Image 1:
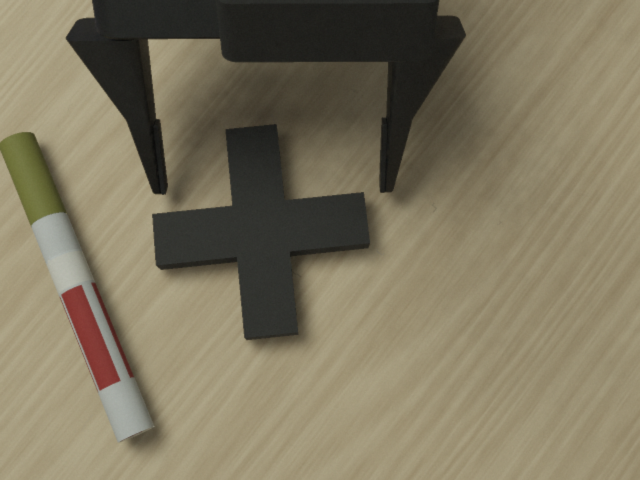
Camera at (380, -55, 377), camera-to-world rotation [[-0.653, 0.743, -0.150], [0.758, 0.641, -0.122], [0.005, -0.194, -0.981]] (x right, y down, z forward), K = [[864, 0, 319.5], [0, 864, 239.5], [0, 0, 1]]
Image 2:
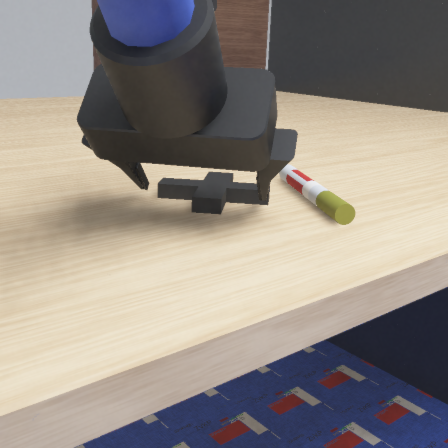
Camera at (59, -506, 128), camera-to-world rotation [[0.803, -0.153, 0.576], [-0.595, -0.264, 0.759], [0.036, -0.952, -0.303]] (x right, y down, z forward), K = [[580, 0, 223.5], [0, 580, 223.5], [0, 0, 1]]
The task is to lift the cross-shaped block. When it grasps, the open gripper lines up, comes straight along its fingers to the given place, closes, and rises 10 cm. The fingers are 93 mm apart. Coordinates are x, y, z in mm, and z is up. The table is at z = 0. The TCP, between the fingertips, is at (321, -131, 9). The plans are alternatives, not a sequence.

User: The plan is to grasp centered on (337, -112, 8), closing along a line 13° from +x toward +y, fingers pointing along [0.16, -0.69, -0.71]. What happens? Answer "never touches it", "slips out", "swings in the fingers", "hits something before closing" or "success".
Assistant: slips out

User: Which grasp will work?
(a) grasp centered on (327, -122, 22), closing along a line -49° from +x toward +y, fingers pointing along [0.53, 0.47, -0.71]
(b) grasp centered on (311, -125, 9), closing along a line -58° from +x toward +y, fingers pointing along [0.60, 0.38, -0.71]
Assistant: (b)

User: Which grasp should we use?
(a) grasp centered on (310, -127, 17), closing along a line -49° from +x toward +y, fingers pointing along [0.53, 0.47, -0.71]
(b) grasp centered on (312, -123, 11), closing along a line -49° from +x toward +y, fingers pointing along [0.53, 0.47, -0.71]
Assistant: (b)

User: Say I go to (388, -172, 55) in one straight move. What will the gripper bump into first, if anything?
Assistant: Nothing

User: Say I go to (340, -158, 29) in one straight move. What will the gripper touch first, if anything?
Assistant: Nothing
